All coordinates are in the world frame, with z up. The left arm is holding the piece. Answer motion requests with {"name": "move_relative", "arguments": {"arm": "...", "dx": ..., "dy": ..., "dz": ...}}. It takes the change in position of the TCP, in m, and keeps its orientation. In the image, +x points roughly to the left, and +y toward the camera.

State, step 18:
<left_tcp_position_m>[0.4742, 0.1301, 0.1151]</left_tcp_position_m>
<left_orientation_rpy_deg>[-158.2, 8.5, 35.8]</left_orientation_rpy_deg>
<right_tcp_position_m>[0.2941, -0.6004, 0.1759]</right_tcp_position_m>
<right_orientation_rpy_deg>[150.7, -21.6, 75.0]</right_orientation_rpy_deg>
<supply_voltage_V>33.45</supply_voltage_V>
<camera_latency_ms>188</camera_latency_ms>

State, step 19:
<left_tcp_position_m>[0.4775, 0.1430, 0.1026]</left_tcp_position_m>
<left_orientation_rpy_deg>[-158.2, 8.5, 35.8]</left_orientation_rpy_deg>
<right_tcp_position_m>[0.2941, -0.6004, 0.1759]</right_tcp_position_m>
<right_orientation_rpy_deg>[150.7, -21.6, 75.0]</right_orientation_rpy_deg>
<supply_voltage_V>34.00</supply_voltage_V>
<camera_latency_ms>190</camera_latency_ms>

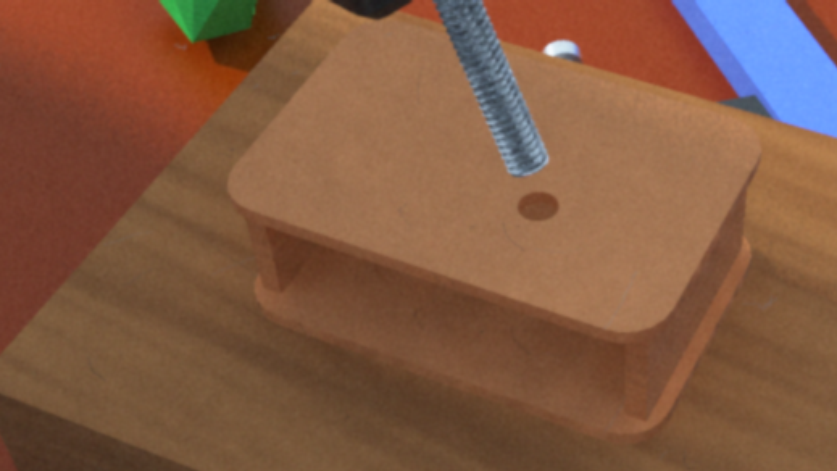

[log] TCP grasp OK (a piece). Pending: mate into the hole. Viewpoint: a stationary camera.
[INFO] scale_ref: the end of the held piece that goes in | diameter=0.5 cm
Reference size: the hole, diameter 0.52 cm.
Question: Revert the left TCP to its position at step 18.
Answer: {"name": "move_relative", "arguments": {"arm": "left", "dx": -0.0033, "dy": -0.0129, "dz": 0.0125}}
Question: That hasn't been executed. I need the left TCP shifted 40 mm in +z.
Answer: {"name": "move_relative", "arguments": {"arm": "left", "dx": 0.0000, "dy": 0.0000, "dz": 0.0400}}
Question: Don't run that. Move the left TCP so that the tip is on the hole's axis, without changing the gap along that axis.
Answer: {"name": "move_relative", "arguments": {"arm": "left", "dx": -0.0001, "dy": -0.0110, "dz": 0.0000}}
